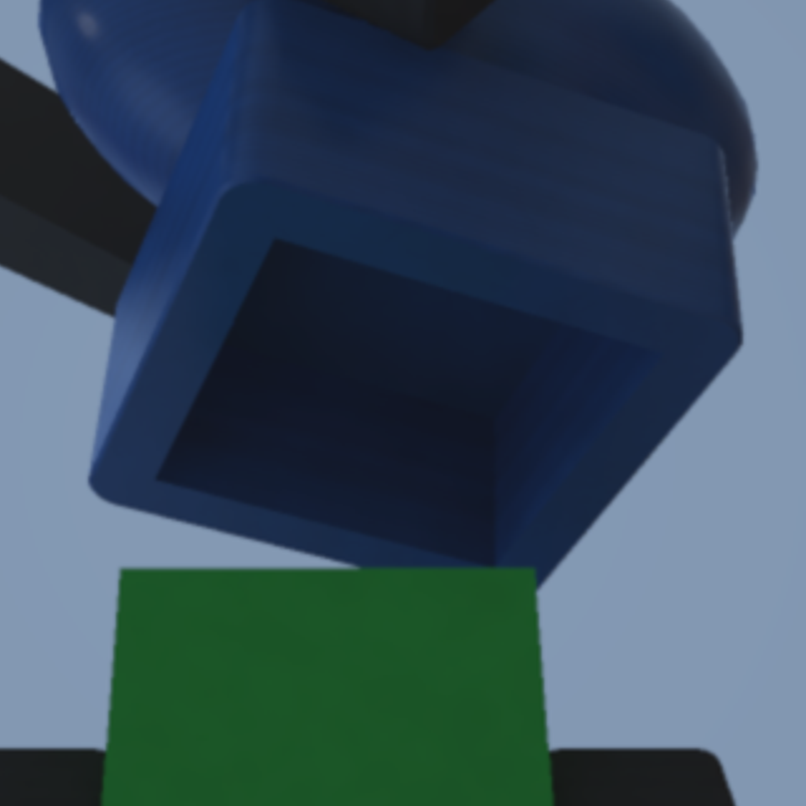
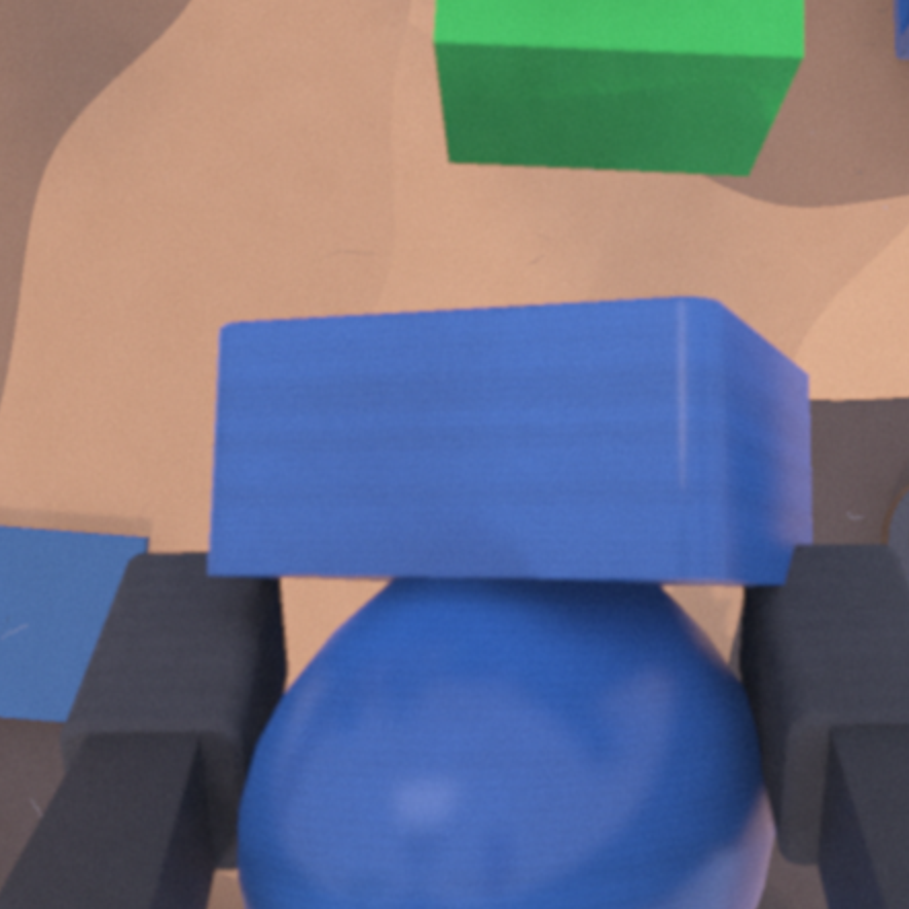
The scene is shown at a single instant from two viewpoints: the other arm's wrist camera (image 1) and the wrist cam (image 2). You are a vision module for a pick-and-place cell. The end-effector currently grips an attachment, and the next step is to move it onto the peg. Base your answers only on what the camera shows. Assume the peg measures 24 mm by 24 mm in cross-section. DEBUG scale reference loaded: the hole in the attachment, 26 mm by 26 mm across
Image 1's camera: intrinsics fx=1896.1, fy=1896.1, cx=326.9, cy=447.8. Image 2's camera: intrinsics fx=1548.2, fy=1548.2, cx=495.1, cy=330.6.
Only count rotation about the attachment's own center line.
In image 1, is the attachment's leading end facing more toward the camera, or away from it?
toward
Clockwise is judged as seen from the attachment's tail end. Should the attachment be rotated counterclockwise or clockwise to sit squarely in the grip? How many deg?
clockwise, 20°
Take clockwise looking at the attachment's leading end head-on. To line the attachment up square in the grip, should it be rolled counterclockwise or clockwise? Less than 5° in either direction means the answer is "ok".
counterclockwise
